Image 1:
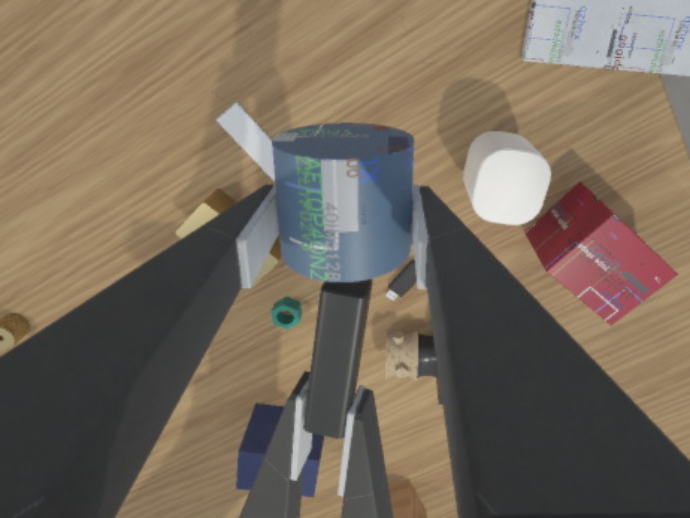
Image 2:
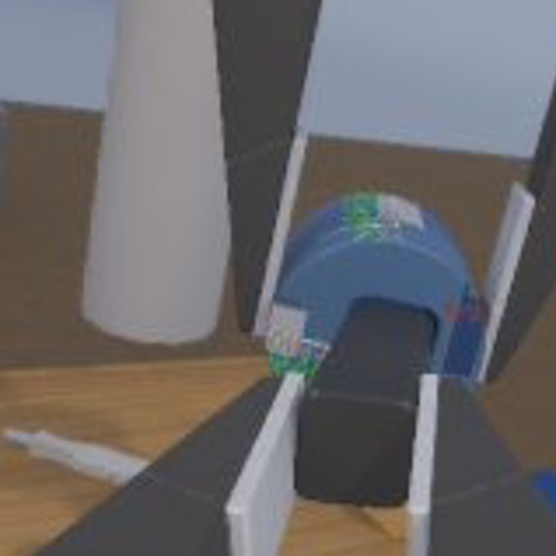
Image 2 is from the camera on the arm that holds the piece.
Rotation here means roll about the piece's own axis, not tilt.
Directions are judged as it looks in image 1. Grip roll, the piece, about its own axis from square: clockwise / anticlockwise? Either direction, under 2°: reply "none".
anticlockwise

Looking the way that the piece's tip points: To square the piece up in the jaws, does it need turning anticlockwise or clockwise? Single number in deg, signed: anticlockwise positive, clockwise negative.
+6
